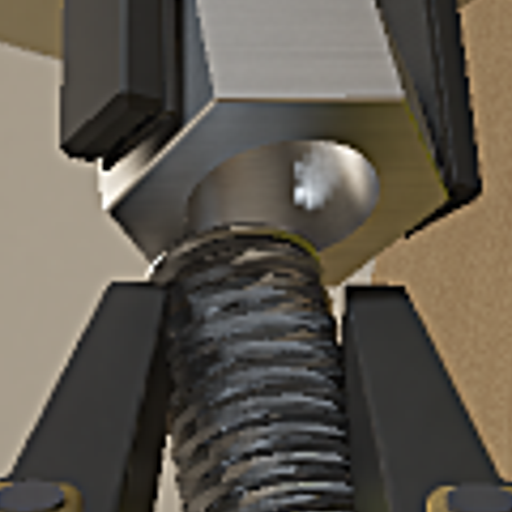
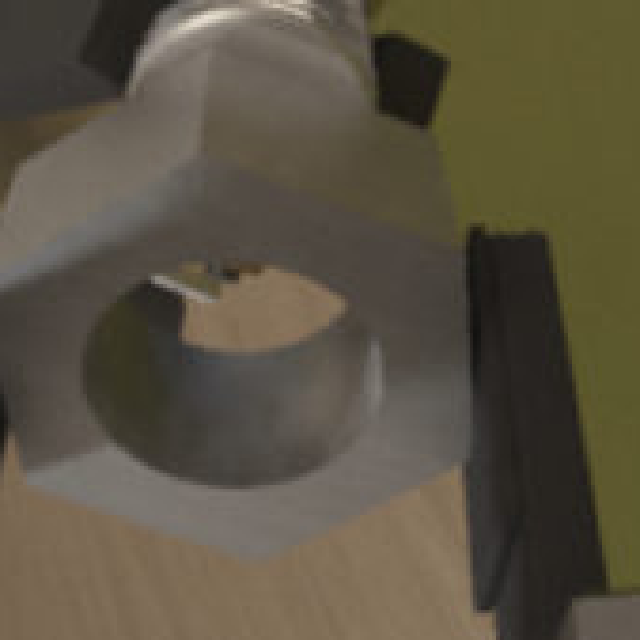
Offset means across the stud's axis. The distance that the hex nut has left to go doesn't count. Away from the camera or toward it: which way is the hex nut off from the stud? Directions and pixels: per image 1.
toward
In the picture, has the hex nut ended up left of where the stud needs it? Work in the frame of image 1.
No
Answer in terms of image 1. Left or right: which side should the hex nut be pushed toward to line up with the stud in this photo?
left
